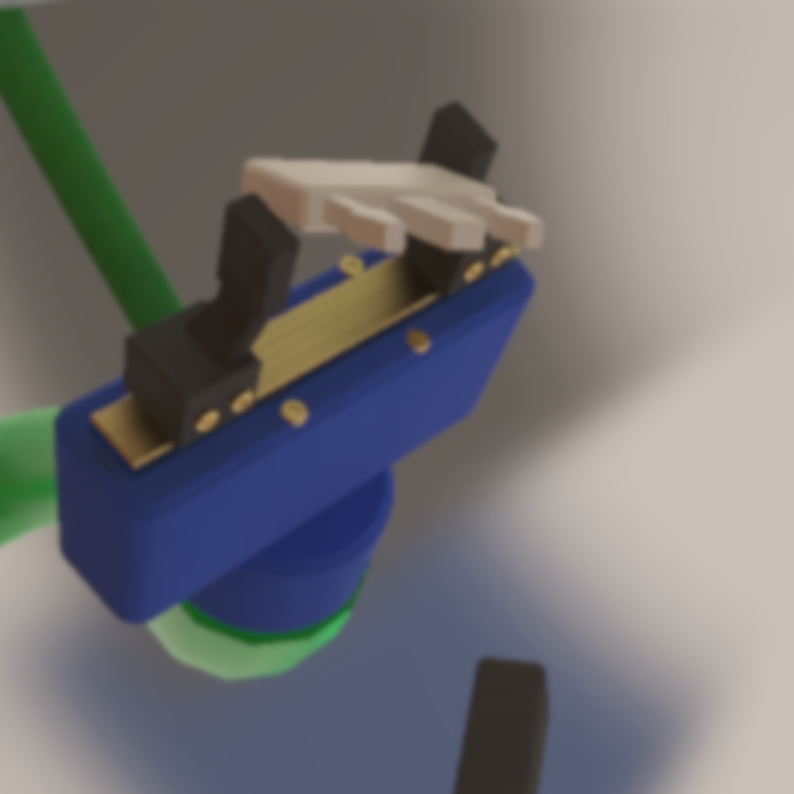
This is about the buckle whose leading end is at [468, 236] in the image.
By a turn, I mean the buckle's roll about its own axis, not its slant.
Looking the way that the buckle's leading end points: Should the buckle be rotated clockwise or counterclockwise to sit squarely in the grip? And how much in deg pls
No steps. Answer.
20 degrees clockwise

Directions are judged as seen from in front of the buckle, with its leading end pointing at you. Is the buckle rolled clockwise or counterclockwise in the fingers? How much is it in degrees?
20 degrees clockwise

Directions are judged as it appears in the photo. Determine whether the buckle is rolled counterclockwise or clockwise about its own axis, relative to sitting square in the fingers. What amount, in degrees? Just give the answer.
20 degrees clockwise

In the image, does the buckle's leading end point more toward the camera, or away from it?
Toward

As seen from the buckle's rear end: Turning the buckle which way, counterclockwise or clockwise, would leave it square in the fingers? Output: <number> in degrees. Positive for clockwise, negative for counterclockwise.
20
